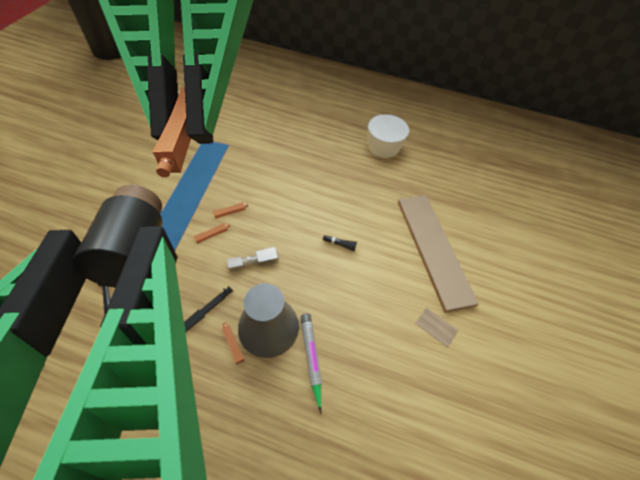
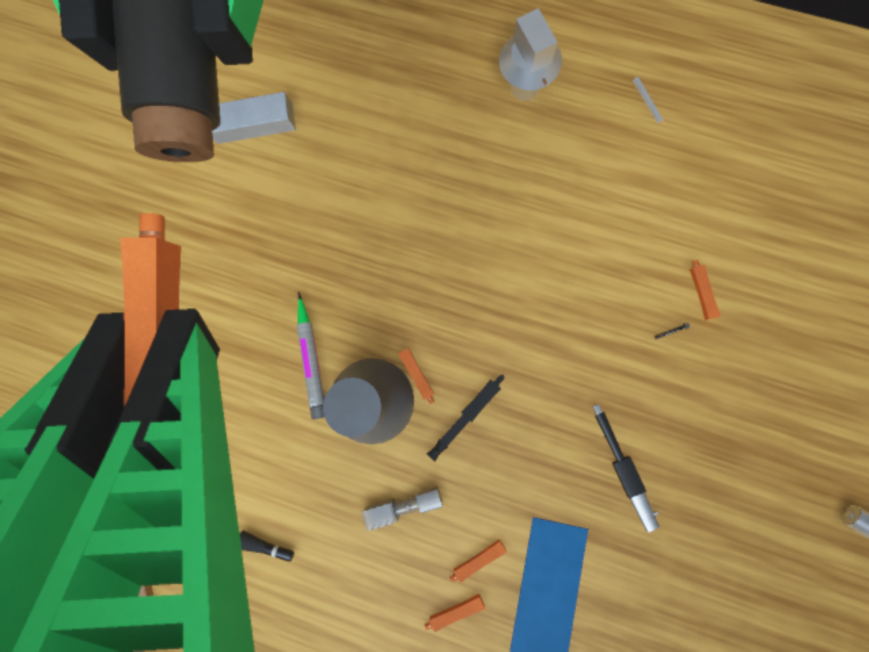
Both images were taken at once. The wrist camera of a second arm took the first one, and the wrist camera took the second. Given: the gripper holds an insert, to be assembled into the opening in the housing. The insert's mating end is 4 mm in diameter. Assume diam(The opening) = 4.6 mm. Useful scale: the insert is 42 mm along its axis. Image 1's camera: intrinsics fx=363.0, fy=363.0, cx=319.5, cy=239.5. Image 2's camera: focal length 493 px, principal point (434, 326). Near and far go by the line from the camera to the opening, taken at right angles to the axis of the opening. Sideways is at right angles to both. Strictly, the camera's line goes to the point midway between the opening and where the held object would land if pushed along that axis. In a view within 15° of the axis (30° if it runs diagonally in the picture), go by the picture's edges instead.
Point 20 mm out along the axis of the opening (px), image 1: (157, 159)
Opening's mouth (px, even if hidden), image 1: (138, 201)
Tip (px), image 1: (162, 173)
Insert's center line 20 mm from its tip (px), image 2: (152, 328)

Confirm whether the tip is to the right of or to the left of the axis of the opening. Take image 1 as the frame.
Right

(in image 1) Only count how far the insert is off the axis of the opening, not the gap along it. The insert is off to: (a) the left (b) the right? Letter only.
b
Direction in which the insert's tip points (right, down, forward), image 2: [-0.01, -1.00, 0.01]
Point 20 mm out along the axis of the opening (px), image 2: (184, 264)

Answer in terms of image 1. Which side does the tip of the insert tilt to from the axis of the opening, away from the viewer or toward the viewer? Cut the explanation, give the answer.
Away

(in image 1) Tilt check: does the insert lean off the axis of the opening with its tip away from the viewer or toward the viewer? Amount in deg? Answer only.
Away, 4.2°
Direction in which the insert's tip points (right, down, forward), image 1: [-0.01, 0.79, -0.62]
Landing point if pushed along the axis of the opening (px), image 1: (152, 198)
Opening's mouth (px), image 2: (175, 152)

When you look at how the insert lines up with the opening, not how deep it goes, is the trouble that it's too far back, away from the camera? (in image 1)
No

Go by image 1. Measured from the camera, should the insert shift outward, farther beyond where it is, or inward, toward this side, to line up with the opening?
Outward
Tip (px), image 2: (152, 215)
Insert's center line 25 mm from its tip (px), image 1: (182, 123)
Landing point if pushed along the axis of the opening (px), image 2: (146, 151)
